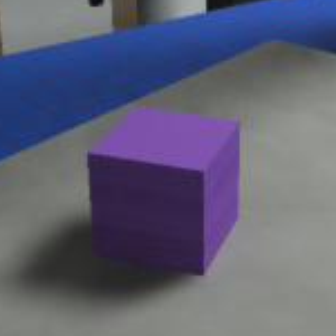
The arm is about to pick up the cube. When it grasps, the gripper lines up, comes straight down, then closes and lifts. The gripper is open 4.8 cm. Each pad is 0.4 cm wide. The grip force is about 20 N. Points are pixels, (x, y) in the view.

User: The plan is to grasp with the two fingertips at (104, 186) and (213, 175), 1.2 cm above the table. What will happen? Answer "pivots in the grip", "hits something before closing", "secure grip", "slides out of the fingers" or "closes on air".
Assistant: slides out of the fingers
